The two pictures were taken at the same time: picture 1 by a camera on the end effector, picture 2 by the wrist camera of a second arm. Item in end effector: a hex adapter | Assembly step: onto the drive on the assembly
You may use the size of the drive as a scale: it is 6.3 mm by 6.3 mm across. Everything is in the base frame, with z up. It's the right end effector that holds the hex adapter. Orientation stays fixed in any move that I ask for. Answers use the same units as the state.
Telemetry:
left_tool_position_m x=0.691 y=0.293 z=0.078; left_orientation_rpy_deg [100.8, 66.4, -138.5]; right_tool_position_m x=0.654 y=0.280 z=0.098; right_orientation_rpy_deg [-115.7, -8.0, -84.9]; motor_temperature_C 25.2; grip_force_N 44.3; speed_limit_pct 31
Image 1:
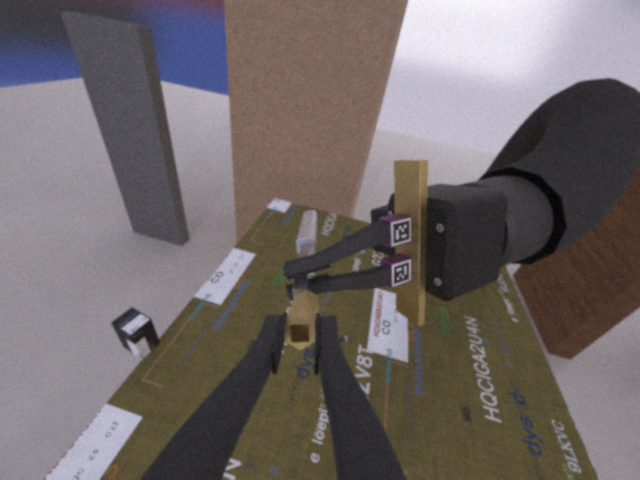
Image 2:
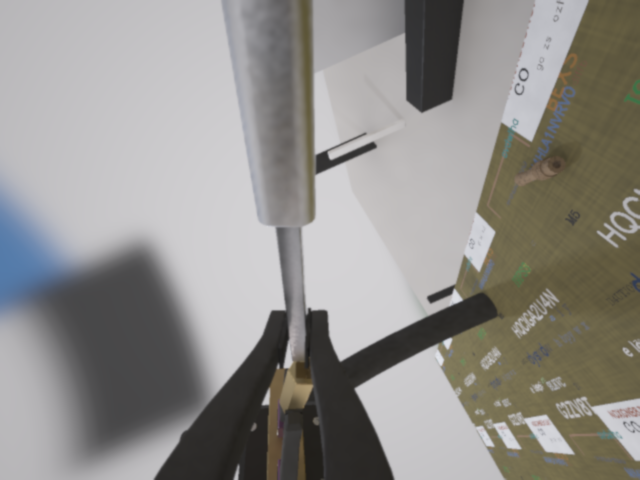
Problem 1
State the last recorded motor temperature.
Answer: 25.2 C

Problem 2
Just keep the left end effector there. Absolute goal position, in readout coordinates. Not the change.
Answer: x=0.691 y=0.293 z=0.078
